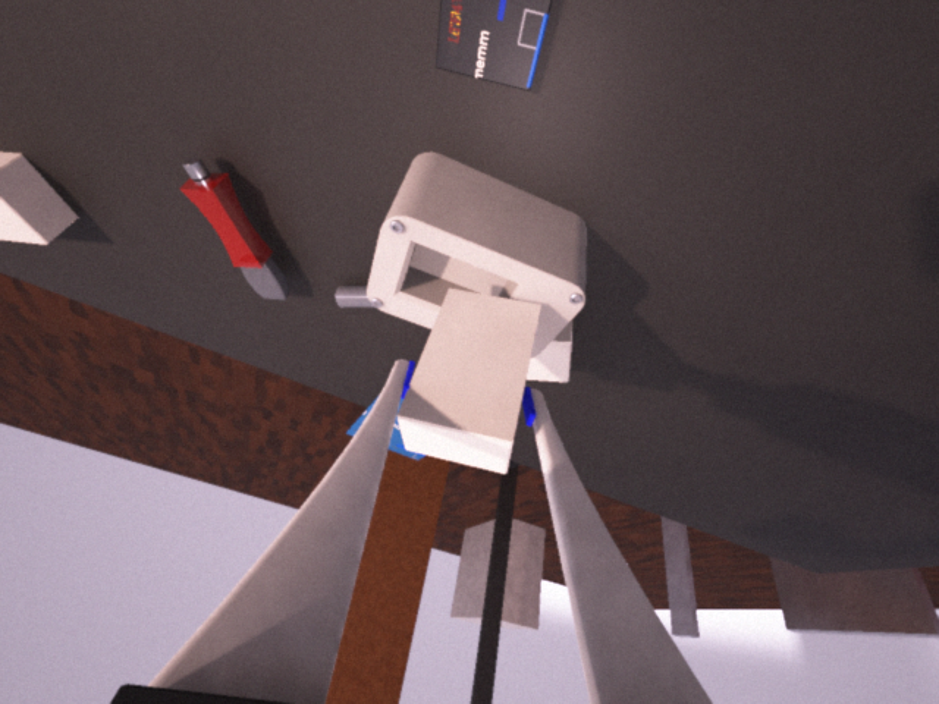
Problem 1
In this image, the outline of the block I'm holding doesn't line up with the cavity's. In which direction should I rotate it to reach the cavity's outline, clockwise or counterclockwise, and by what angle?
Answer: Clockwise, 20°.
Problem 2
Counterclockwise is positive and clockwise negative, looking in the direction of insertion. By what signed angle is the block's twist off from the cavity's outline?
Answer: +20°
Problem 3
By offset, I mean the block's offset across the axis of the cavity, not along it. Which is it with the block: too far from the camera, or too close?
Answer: Too far from the camera, 8 mm.
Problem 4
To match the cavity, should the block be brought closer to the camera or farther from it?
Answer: Closer
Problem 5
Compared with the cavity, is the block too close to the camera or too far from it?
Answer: Too far
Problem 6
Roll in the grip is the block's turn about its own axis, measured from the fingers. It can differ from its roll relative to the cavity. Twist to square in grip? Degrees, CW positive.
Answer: +13°
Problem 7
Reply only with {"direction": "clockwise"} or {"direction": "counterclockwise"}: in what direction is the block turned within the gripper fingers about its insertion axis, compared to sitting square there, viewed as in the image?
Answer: {"direction": "counterclockwise"}
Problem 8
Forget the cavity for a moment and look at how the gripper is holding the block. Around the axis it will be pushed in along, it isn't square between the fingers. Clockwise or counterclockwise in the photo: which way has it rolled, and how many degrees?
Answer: counterclockwise, 13 degrees
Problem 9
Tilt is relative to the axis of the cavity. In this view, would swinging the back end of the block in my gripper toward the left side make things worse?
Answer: Yes
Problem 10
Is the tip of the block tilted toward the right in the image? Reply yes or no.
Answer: yes
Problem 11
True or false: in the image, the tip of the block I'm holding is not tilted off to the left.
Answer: True
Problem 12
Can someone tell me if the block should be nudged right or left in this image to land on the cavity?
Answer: It should be nudged left.
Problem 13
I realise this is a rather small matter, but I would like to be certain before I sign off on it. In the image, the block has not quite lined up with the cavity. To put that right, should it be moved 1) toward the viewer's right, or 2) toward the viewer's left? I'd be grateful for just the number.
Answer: 2
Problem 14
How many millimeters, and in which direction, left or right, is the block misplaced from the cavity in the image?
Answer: 17 mm, right
